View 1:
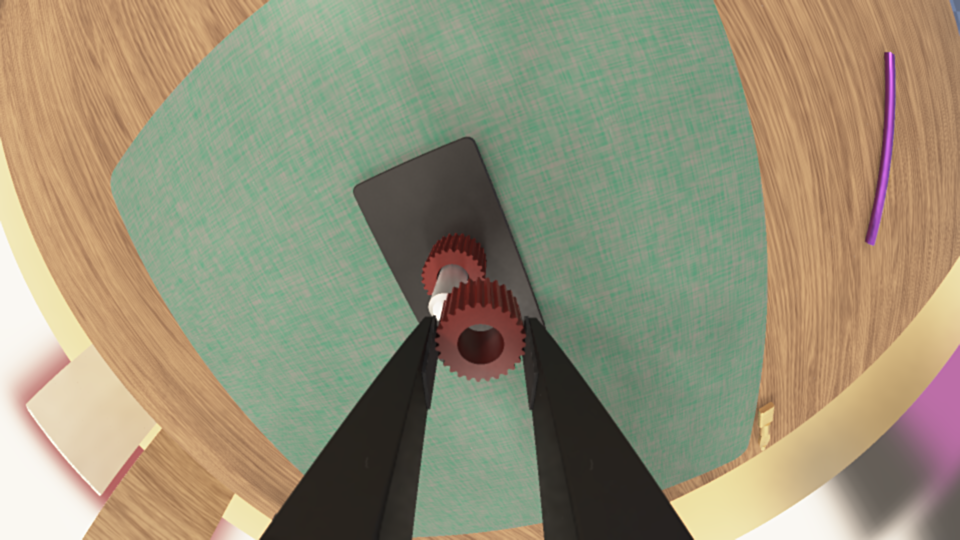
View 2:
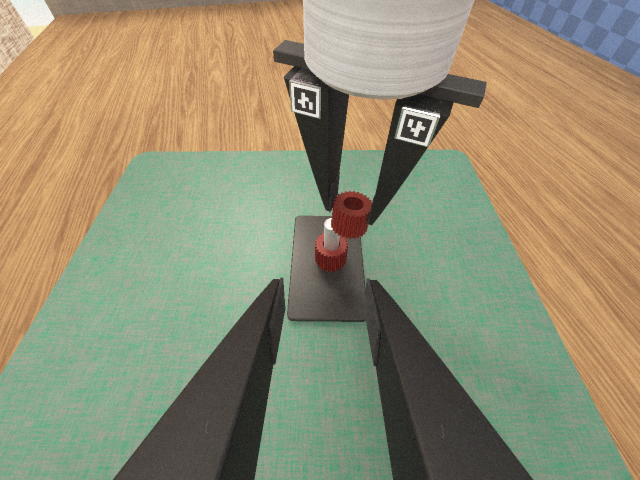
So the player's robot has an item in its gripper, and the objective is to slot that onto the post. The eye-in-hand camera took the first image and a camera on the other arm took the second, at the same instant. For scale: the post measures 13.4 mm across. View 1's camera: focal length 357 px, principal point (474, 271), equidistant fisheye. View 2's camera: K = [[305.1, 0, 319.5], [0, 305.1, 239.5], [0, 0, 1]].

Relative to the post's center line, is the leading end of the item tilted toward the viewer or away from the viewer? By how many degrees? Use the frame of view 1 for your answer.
away, 6 degrees
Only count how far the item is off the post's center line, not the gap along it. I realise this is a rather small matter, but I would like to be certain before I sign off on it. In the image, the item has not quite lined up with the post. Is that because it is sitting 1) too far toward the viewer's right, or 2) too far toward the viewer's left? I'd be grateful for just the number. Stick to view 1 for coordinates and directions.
1
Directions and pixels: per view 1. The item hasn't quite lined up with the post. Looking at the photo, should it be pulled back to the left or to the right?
It should be pulled back to the left.
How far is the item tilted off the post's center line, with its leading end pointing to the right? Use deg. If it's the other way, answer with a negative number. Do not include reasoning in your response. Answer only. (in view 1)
-2
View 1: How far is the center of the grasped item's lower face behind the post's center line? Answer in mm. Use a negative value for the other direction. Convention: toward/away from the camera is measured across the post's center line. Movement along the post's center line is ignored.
-2.7
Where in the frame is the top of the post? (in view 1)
(444, 310)
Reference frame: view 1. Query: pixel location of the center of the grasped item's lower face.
(480, 313)
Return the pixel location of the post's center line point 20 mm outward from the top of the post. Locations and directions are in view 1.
(436, 340)
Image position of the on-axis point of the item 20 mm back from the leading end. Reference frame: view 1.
(480, 339)
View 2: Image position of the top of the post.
(332, 222)
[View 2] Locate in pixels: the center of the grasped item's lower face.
(349, 225)
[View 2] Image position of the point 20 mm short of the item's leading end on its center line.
(352, 207)
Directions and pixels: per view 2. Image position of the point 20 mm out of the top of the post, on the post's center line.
(333, 204)
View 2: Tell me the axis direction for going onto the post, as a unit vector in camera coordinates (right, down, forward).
[0.00, 0.62, 0.78]
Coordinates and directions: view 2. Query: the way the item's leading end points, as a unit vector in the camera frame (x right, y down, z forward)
[-0.08, 0.67, 0.73]
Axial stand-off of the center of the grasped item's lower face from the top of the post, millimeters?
1.6 mm
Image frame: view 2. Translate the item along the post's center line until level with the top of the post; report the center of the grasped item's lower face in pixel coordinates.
(348, 227)
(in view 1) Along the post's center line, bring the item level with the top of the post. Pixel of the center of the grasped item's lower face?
(480, 311)
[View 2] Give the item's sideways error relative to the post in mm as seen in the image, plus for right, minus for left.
+13.7 mm
